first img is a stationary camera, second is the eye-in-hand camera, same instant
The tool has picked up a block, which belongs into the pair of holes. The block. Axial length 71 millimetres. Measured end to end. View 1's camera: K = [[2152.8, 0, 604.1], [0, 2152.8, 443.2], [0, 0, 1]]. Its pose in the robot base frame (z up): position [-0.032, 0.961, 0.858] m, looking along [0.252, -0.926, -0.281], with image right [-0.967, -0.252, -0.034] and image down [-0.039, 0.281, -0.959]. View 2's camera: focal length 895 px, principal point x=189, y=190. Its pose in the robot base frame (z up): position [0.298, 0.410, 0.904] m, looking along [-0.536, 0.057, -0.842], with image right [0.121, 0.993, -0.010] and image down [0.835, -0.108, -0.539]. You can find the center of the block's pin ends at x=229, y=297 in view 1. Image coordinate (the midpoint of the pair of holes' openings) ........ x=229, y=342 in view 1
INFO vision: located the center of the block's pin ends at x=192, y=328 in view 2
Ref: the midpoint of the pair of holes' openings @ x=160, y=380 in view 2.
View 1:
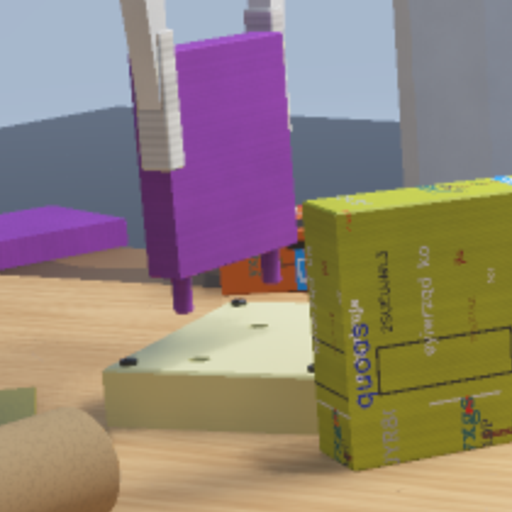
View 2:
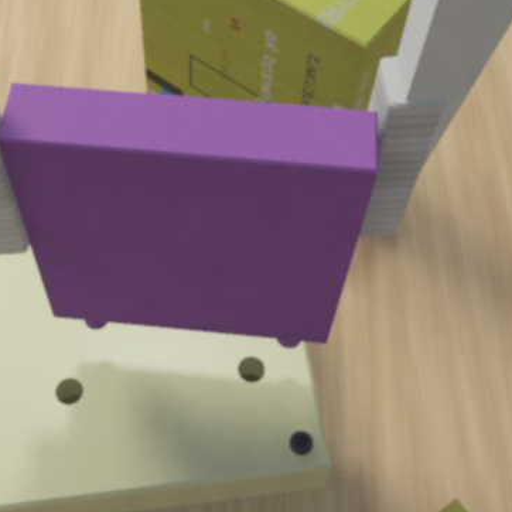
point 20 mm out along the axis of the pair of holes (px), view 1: x=223, y=273
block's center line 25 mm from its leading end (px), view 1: x=221, y=208
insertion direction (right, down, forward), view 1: [0.03, 0.96, 0.28]
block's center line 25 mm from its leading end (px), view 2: x=191, y=273
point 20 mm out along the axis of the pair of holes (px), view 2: x=157, y=344
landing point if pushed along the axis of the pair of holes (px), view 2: x=192, y=356
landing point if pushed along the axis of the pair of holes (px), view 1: x=233, y=349
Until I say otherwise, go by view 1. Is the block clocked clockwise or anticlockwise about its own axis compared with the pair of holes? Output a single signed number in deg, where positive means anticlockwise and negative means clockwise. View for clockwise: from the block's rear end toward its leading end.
-13
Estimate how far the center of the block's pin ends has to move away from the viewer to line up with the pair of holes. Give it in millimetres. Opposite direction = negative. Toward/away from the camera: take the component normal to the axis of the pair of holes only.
9
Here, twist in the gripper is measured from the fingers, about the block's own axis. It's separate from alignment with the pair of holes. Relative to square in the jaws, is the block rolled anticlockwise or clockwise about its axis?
clockwise
